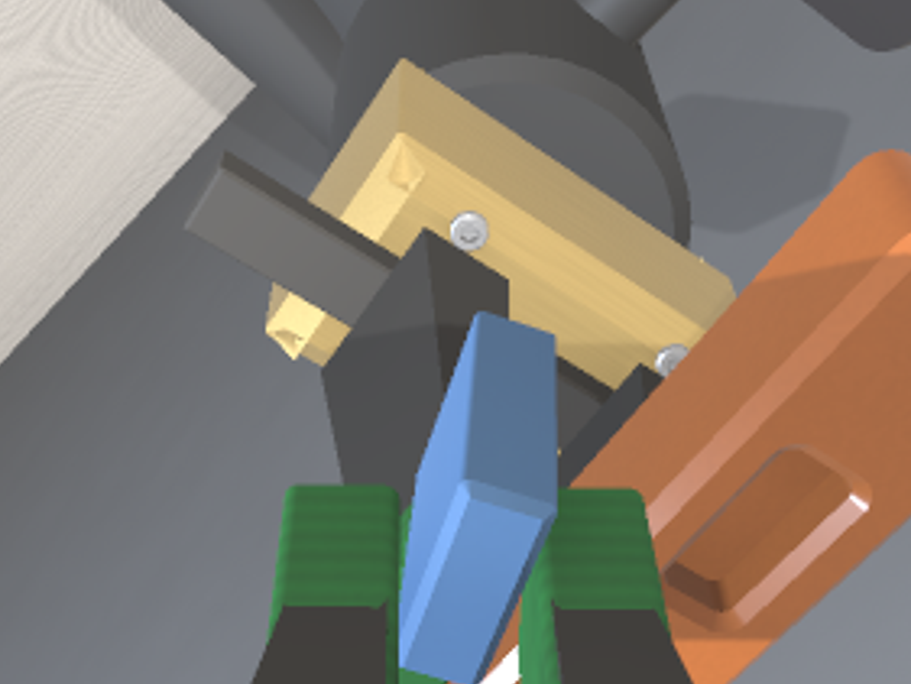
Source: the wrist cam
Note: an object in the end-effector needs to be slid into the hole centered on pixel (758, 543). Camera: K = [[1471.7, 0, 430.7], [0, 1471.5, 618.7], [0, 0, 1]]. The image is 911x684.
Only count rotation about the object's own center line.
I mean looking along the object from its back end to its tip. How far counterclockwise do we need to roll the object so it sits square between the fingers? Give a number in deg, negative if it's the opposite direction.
16
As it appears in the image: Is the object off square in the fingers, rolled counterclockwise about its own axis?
no
